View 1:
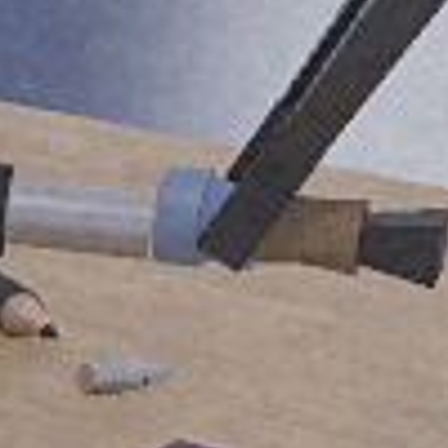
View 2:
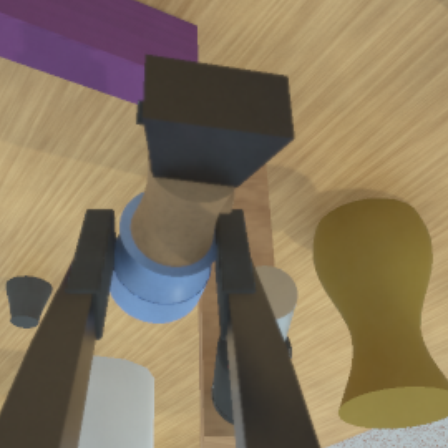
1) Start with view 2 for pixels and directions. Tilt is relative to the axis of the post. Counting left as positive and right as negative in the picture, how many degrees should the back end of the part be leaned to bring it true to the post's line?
11.2°
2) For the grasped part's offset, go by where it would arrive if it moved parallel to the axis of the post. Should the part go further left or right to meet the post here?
right
